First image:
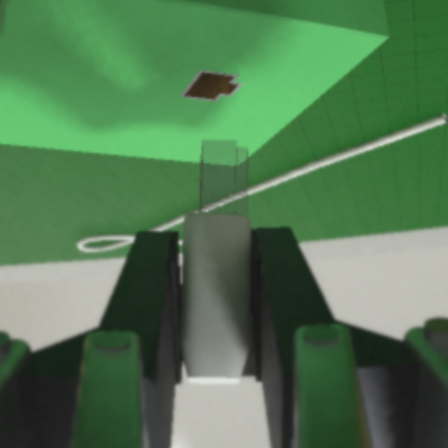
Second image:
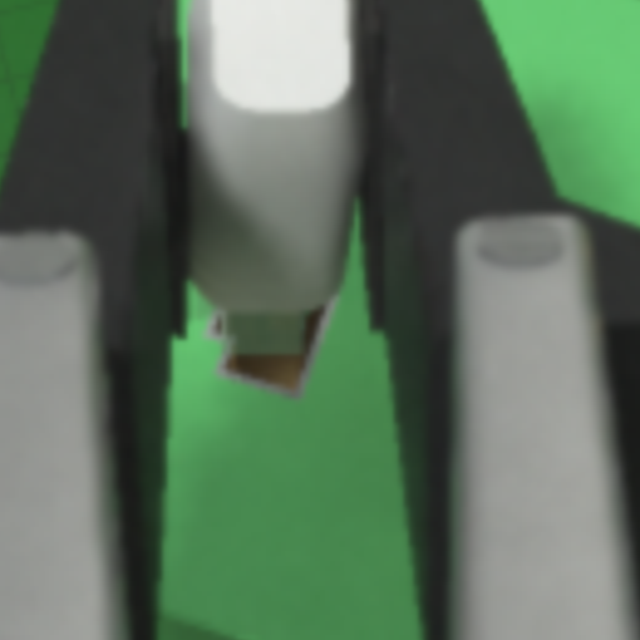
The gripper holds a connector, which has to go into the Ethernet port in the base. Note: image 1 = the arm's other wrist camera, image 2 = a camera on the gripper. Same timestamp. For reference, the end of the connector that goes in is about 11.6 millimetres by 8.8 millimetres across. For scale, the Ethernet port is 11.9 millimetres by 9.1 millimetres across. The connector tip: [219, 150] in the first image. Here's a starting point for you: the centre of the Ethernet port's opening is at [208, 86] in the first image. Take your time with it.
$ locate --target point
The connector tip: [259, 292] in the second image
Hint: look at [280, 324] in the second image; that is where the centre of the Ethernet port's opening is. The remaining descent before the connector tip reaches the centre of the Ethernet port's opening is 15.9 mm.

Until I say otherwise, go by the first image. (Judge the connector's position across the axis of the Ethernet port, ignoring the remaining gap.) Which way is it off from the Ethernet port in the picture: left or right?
Right
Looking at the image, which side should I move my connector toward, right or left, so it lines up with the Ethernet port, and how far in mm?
Left, 1.7 mm
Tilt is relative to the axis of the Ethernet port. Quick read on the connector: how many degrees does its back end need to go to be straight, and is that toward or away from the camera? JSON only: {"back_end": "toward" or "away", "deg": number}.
{"back_end": "away", "deg": 2}
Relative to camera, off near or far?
Near
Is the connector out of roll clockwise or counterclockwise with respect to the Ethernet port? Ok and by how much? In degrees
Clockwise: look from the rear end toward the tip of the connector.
Counterclockwise, 21°
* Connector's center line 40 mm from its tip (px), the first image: [214, 359]
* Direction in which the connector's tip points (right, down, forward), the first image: [0.02, -0.92, 0.39]
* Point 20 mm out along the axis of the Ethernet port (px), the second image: [277, 224]
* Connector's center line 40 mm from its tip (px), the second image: [278, 56]
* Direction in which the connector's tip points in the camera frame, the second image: [-0.03, 0.56, 0.83]
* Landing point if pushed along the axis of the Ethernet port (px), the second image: [263, 367]
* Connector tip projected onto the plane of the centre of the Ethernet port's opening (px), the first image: [216, 77]
